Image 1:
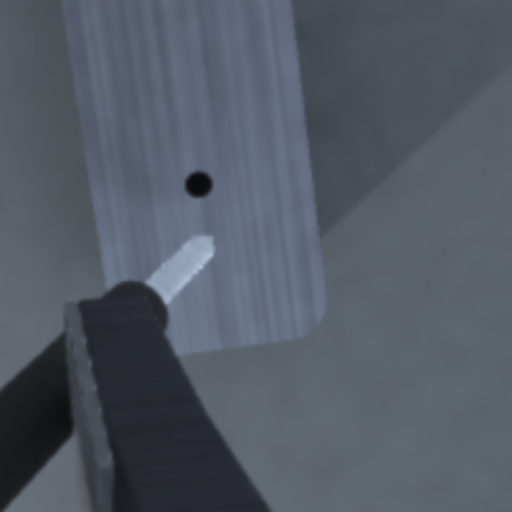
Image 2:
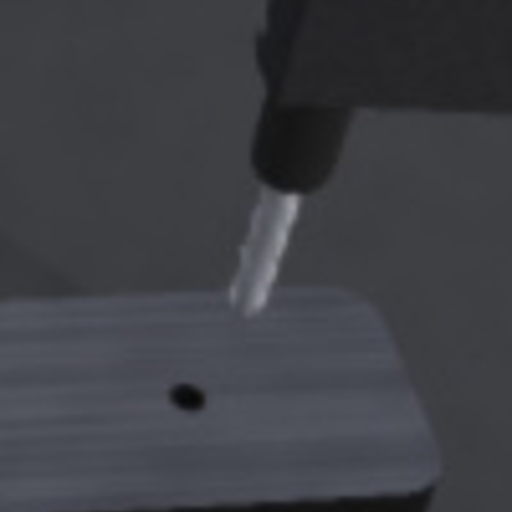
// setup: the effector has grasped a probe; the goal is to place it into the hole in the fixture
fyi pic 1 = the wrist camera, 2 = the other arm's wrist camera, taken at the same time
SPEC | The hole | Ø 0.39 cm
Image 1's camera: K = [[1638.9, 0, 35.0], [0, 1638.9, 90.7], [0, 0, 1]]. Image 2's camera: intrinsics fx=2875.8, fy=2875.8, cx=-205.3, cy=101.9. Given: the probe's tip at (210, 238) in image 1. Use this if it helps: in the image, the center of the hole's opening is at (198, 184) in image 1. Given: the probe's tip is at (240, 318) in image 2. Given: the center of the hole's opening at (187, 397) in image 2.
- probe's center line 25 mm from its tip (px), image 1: (155, 293)
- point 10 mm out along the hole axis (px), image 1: (203, 209)
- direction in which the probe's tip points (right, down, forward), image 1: [0.35, -0.17, 0.92]
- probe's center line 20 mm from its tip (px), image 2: (270, 225)
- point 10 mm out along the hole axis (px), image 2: (205, 329)
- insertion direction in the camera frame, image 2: [-0.09, 0.76, 0.65]
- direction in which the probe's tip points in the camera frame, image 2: [-0.01, 0.50, 0.86]
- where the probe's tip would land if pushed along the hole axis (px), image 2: (220, 393)
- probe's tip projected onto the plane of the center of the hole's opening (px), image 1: (205, 209)
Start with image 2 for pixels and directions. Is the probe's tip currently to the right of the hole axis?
yes
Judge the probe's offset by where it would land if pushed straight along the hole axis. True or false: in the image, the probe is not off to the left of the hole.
True
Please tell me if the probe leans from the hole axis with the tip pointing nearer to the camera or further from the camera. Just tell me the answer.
further
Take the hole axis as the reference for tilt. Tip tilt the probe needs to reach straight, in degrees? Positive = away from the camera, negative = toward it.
-20°
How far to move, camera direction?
2 mm toward the camera.
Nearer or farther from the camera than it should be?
farther
